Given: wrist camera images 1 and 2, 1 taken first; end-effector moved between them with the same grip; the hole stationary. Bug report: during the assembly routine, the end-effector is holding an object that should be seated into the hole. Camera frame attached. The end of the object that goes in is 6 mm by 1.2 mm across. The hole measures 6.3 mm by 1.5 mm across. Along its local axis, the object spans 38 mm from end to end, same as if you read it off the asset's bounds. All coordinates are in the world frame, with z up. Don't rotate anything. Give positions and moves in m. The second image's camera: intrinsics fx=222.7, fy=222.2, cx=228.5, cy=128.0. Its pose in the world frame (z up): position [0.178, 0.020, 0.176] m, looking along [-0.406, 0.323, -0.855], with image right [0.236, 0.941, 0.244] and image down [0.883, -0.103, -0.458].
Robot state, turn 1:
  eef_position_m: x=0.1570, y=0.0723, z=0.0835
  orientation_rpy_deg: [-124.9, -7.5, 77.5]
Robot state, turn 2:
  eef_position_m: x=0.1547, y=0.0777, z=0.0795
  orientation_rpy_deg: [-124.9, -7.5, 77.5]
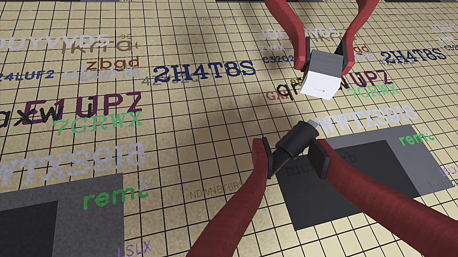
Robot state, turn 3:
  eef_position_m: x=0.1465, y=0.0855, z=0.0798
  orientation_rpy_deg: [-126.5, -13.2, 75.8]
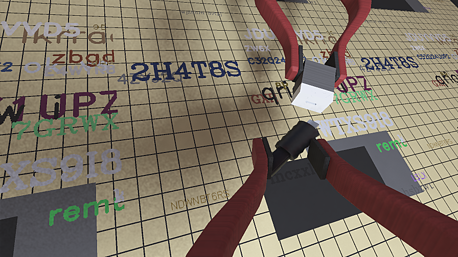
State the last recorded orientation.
[-126.5, -13.2, 75.8]
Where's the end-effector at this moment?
x=0.1465, y=0.0855, z=0.0798
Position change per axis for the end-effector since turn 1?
x=-0.0105, y=0.0132, z=-0.0037
